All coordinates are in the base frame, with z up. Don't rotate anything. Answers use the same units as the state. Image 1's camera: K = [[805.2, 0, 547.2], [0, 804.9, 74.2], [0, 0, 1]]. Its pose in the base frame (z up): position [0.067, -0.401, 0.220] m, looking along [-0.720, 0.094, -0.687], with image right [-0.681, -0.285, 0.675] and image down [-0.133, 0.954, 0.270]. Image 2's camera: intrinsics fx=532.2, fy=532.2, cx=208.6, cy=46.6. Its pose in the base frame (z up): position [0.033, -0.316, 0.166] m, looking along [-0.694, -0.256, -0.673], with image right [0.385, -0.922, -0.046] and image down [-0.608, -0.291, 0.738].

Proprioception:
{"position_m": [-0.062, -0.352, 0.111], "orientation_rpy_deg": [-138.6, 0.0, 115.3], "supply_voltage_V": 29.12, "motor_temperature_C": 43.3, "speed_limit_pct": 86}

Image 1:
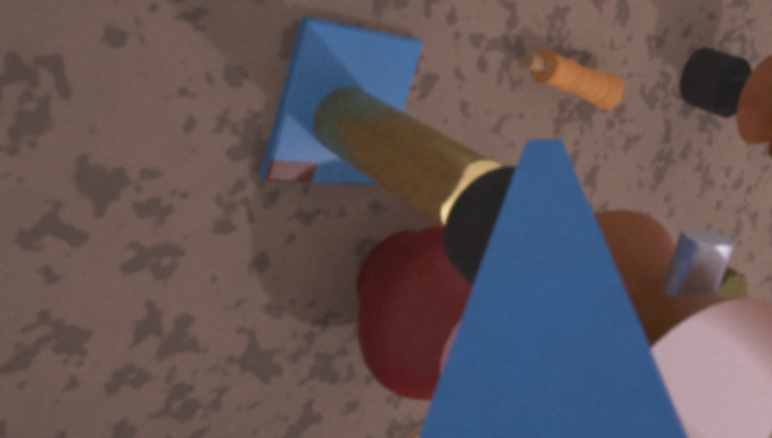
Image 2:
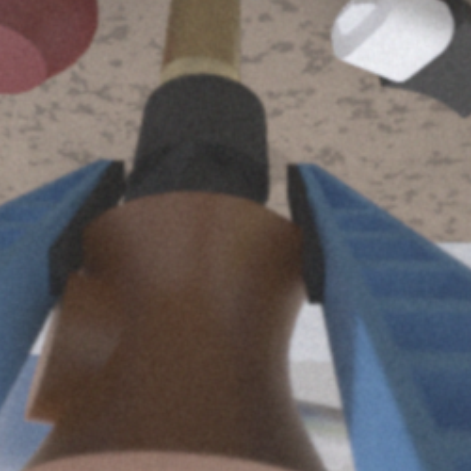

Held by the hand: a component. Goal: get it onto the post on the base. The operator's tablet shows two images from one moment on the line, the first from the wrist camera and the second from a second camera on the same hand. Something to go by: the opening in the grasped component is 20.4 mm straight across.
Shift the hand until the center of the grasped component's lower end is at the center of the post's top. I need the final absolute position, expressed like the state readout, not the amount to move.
[-0.067, -0.352, 0.098]
